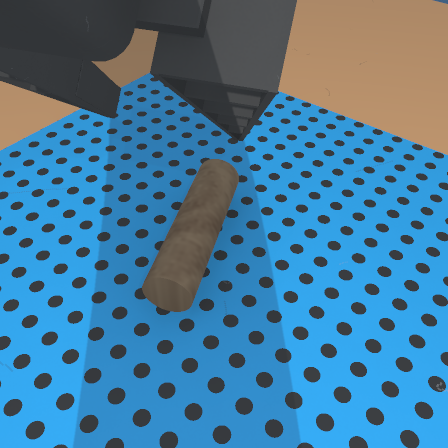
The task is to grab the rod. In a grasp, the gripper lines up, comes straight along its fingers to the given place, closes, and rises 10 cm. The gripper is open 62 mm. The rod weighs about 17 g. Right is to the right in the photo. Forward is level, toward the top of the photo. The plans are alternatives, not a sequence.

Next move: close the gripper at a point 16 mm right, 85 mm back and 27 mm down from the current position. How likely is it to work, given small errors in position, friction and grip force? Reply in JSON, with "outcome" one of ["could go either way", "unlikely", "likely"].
{"outcome": "likely"}

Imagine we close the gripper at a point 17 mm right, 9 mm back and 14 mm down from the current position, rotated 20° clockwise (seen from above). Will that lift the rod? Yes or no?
No

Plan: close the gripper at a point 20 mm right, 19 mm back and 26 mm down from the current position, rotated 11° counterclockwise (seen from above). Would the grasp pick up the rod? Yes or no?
Yes

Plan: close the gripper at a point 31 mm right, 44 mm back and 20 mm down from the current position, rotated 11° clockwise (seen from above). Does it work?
Yes

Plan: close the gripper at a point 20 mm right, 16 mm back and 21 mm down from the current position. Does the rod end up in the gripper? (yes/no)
yes
